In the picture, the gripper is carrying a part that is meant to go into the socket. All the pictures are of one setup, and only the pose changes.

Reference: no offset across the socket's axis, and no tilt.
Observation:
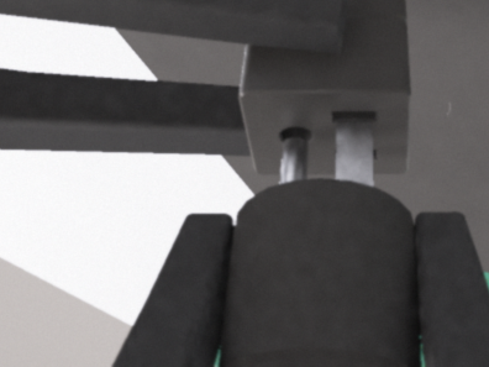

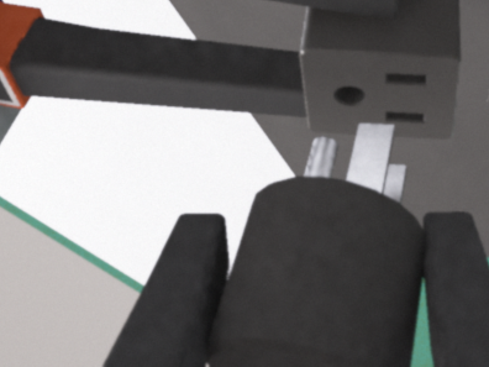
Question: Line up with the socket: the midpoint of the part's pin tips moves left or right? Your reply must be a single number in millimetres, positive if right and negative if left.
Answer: 4

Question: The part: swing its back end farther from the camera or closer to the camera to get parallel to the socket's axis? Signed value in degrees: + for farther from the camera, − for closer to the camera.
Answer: 0

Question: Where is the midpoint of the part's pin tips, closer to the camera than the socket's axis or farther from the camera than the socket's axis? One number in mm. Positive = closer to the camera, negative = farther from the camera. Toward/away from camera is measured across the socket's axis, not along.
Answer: 3

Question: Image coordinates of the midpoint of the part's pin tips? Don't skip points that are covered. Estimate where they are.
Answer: (357, 143)

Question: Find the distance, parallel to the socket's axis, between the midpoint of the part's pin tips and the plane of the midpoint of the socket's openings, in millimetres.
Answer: 12 mm

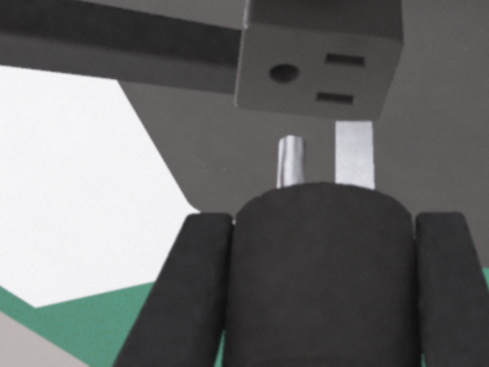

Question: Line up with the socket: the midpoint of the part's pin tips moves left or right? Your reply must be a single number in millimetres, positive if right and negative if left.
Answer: -2

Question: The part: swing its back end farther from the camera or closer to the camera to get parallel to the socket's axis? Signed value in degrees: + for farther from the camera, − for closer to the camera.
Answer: -2

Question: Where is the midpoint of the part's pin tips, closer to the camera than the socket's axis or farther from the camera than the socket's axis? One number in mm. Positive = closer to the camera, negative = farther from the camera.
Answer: 0

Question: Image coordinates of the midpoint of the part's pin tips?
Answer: (325, 140)

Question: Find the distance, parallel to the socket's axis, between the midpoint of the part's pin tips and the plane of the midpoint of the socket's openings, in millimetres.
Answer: 14 mm

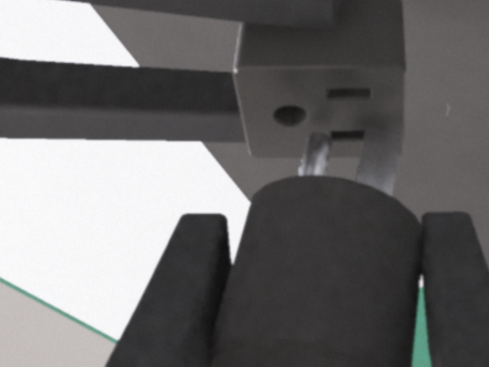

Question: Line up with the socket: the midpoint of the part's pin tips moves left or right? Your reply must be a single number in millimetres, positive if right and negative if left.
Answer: -5

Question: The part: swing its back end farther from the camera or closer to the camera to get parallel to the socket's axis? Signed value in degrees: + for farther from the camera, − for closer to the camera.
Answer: -1

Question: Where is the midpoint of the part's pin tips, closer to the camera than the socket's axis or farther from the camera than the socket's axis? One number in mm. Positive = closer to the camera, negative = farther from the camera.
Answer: -4

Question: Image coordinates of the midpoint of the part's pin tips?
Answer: (351, 144)

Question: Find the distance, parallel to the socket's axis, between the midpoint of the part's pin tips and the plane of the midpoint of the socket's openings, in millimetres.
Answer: 3 mm

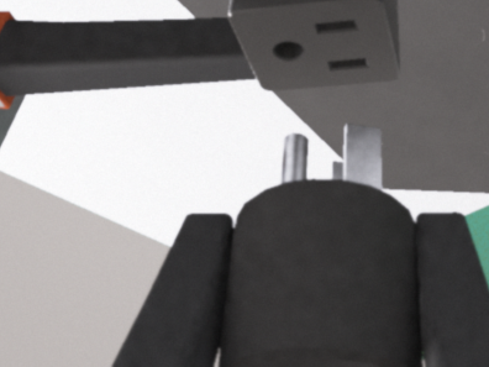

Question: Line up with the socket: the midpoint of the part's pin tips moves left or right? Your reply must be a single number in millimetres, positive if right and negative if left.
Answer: -3

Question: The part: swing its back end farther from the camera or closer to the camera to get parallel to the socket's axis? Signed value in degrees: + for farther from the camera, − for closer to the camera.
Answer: 3

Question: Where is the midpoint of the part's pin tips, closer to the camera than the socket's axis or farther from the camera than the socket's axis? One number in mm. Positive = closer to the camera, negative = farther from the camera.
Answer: -1

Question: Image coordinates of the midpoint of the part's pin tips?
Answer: (327, 142)

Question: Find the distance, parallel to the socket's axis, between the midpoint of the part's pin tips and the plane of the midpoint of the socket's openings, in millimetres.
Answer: 20 mm

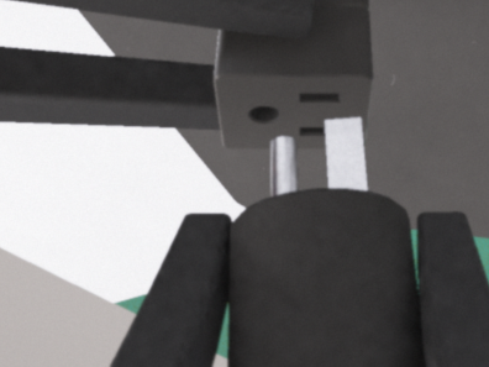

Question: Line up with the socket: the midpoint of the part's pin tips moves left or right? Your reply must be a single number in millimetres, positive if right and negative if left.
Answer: -4

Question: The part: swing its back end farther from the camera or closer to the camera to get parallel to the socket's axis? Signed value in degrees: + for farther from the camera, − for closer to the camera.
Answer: -3

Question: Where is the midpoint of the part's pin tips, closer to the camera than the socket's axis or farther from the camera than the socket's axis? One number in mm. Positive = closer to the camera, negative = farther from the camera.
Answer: 10

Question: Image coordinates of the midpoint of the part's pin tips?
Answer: (316, 137)

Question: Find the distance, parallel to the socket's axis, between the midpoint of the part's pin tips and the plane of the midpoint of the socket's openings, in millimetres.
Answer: 11 mm

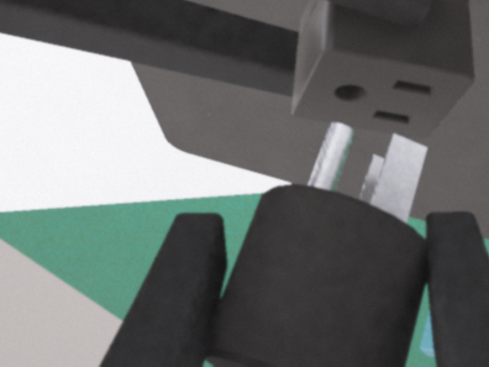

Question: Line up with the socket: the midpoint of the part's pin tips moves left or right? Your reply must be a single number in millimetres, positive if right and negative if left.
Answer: 1

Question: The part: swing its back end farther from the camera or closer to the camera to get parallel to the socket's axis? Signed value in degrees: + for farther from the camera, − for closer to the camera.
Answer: -4

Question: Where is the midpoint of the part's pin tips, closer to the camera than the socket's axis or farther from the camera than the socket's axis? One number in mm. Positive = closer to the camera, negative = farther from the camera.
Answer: 8

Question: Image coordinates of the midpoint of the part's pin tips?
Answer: (373, 139)

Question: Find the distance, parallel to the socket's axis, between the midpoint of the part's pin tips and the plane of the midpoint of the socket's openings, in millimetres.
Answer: 13 mm

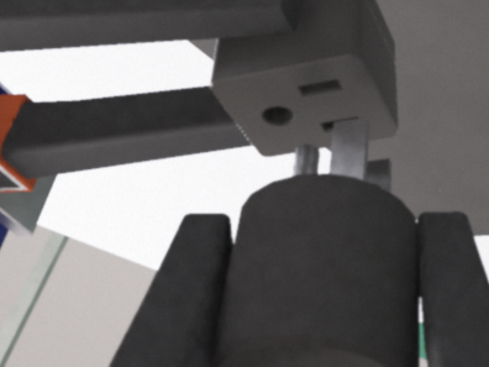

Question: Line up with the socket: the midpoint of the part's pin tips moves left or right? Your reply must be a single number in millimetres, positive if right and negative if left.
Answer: -6

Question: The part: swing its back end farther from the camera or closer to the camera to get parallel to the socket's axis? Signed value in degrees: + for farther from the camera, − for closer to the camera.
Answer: 3

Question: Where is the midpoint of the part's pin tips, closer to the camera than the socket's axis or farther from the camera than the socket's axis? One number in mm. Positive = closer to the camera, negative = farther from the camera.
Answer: 2

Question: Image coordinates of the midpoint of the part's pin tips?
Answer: (337, 145)

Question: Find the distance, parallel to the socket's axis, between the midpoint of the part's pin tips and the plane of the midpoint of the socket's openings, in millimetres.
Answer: 8 mm
